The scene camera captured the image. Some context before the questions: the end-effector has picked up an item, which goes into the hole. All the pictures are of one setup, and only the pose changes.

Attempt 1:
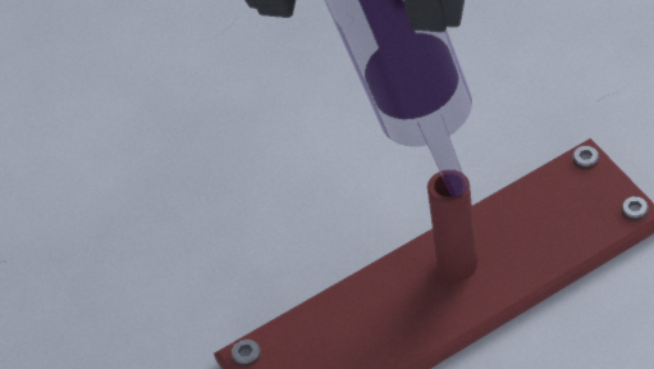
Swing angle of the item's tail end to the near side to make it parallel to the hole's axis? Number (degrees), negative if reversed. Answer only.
3
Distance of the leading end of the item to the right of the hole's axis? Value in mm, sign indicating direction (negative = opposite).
2.0
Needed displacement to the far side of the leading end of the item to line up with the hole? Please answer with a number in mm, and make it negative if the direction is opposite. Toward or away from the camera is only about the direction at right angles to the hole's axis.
1.9
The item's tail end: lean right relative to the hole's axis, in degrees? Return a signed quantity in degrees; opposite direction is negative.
-11
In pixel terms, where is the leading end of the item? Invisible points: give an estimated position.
(458, 188)
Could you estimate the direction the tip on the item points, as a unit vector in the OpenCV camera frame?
[0.21, 0.59, 0.78]

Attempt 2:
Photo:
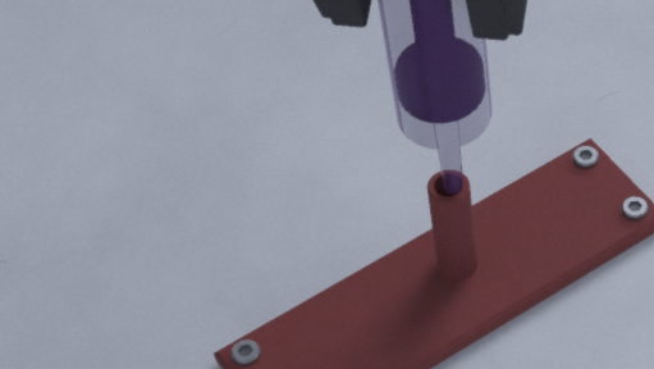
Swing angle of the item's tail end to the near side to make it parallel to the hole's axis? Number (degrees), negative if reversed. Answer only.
-2
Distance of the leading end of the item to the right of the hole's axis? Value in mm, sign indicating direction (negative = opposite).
1.1
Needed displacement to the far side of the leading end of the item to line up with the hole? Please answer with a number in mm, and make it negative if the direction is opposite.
0.6
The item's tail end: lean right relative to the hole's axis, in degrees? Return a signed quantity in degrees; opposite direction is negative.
-1
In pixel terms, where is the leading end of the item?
(453, 185)
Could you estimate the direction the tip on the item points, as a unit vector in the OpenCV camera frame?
[0.02, 0.55, 0.83]

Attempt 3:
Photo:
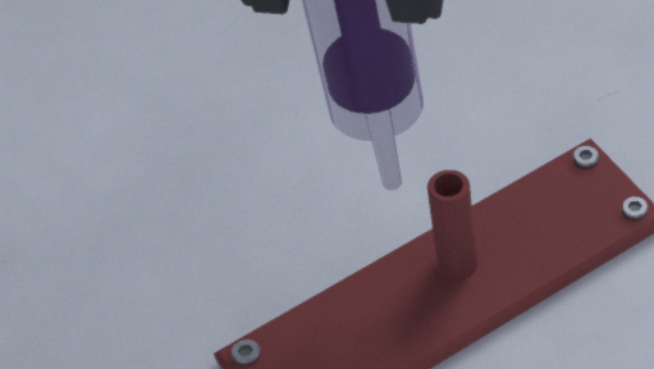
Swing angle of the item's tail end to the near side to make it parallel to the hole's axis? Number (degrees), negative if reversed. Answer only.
0
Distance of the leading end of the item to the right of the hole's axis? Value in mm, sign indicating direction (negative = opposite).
-11.7
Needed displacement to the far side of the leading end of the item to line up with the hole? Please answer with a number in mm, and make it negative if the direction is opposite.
-2.4
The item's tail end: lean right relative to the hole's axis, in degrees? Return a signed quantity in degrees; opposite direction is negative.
-2
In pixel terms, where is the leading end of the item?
(392, 182)
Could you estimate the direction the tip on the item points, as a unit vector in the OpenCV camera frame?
[0.04, 0.58, 0.81]

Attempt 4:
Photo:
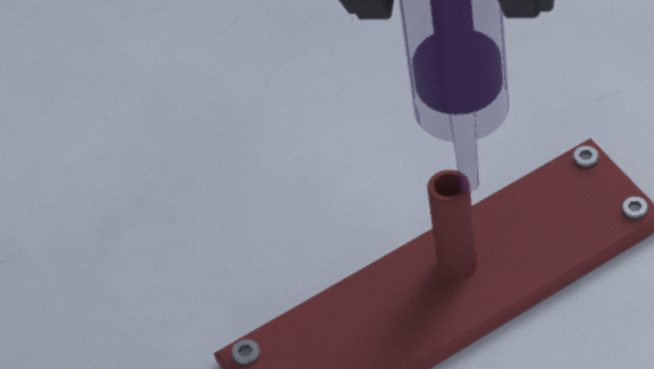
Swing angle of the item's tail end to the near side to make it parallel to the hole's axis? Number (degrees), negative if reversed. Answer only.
0
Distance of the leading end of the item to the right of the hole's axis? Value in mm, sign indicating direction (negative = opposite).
4.4
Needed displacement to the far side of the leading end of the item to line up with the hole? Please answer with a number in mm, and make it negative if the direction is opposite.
1.6
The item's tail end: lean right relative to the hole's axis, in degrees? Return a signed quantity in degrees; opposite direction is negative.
0
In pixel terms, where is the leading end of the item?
(469, 184)
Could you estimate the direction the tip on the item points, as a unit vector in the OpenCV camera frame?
[0.02, 0.58, 0.81]
